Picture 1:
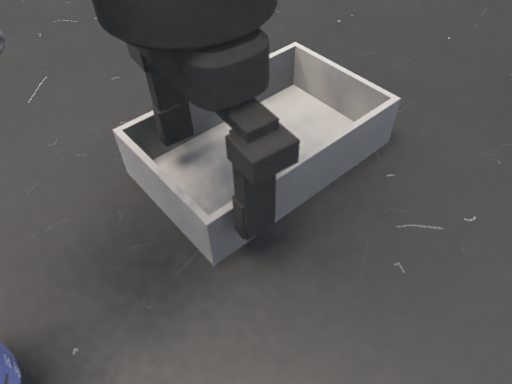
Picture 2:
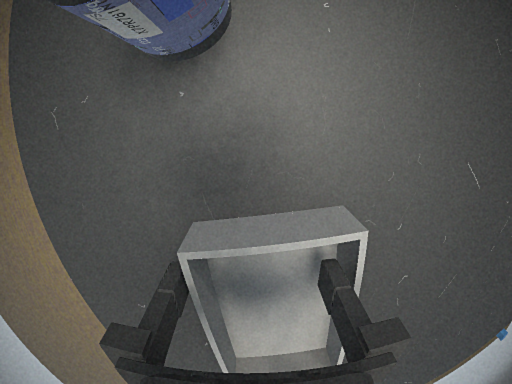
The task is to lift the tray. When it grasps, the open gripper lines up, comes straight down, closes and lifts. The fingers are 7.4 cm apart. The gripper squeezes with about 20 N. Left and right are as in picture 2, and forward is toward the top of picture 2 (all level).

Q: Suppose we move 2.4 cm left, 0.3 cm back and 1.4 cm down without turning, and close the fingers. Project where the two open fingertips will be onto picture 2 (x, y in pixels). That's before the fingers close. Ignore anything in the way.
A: [158, 262] and [274, 264]

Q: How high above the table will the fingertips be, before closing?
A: 0.8 cm

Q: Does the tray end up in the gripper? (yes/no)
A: yes
